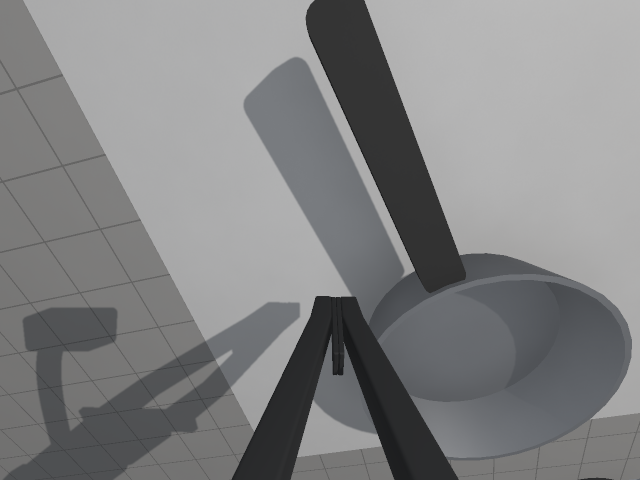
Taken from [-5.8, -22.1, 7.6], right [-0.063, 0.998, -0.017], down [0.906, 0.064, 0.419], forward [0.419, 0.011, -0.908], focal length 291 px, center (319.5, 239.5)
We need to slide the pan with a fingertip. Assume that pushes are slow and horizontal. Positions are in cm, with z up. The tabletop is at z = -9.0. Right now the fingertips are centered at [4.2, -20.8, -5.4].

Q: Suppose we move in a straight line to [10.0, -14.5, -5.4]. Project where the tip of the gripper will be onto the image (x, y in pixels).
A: [426, 386]

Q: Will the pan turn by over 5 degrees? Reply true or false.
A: true

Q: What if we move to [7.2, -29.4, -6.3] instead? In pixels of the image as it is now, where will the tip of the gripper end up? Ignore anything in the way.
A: [191, 327]

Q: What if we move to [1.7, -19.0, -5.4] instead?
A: [374, 269]
